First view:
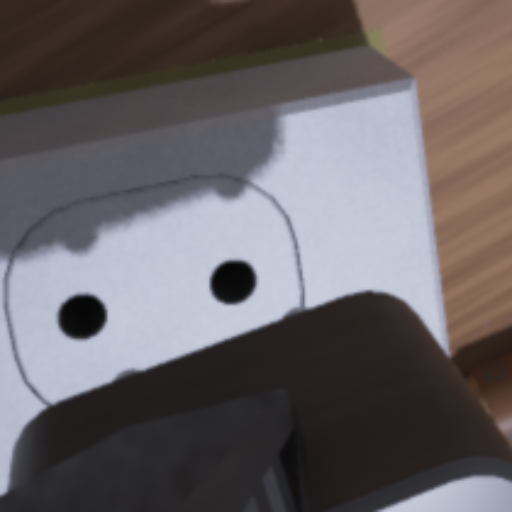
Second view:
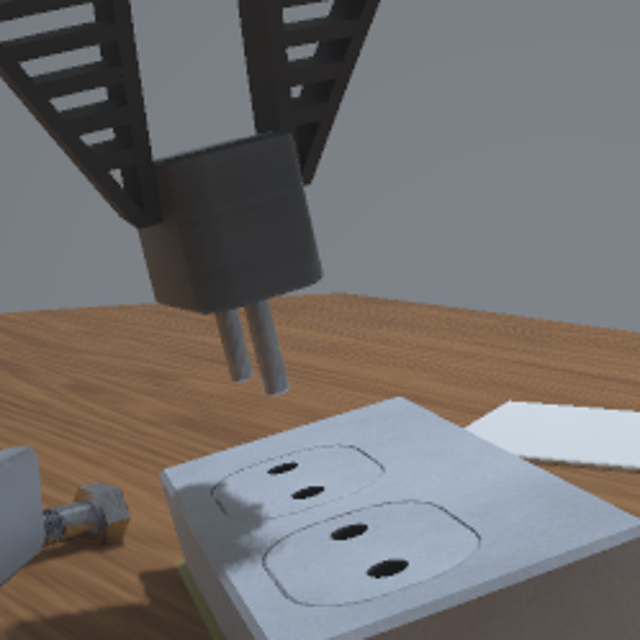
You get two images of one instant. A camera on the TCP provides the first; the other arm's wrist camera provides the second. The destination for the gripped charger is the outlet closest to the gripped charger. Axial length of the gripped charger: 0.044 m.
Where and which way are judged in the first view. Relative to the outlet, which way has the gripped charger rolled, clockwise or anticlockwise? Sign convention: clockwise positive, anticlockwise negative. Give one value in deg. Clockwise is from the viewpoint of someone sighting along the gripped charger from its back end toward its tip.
-8
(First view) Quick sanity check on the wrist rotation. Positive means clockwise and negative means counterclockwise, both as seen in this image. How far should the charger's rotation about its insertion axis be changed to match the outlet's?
8°
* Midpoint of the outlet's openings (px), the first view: [158, 299]
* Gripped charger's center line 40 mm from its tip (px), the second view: [207, 170]
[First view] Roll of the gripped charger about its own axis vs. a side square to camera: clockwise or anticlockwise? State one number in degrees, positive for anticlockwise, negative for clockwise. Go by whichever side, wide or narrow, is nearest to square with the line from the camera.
+3
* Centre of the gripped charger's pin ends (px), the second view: [260, 386]
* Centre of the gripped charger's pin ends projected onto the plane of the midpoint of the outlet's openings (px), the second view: [283, 475]
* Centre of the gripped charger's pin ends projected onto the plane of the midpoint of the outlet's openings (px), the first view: [196, 282]
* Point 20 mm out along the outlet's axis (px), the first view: [174, 386]
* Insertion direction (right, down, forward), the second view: [0.18, 0.94, 0.30]
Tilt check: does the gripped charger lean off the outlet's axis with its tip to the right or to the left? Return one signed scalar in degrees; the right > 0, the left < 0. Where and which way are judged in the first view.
0
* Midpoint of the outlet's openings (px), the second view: [294, 480]
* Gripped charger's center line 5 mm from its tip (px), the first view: [222, 378]
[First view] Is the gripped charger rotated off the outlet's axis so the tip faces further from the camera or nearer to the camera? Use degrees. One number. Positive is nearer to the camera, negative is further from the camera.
0
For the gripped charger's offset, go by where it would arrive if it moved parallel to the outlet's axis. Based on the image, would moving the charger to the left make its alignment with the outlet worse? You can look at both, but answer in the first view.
No
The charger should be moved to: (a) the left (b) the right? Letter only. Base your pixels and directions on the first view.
a
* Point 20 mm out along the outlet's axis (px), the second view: [267, 375]
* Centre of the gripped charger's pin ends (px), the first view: [215, 354]
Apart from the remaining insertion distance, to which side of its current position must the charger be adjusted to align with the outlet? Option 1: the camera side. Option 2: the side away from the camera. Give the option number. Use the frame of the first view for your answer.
2
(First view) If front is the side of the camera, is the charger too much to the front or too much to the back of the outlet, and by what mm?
Too much to the front, 0.8 mm.
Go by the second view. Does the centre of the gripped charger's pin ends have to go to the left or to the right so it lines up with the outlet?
Right
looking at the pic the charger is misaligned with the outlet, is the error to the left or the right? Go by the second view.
to the left
